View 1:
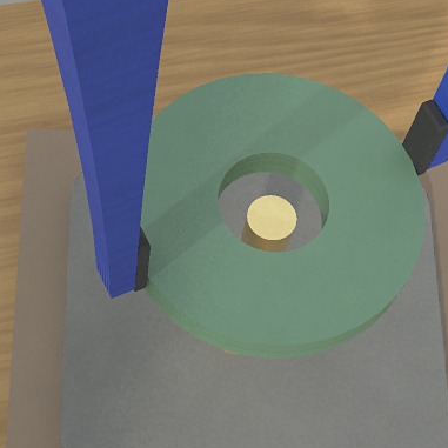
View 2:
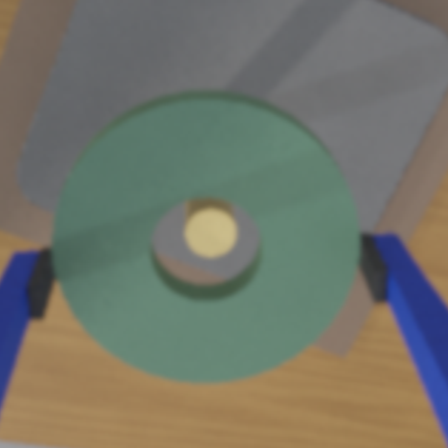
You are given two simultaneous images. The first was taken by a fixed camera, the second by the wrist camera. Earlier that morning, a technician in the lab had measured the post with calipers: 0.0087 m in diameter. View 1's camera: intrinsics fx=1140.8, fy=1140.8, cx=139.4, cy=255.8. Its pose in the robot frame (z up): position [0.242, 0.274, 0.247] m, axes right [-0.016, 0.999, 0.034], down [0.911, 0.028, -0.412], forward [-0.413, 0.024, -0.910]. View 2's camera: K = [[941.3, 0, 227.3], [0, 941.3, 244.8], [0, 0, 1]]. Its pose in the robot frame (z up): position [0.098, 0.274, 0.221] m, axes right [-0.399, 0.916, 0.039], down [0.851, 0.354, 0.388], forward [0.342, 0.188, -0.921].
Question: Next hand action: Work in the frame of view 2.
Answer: It's lined up and straight, so slide it straight on.
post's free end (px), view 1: (271, 217)
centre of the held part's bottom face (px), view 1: (267, 219)
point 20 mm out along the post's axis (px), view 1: (289, 161)
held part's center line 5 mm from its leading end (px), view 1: (271, 206)
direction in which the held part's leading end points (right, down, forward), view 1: [-0.03, 0.41, 0.91]
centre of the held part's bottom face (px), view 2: (205, 234)
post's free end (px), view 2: (211, 233)
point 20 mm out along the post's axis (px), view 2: (213, 282)
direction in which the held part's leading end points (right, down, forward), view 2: [-0.04, -0.39, 0.92]
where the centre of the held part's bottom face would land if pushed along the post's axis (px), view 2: (205, 234)
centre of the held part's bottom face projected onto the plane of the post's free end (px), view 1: (267, 220)
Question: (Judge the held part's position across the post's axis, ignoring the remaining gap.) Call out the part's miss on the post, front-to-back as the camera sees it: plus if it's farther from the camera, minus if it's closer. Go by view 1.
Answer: -1 mm
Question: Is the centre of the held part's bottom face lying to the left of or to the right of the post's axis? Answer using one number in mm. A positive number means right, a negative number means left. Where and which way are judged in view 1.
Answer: -1
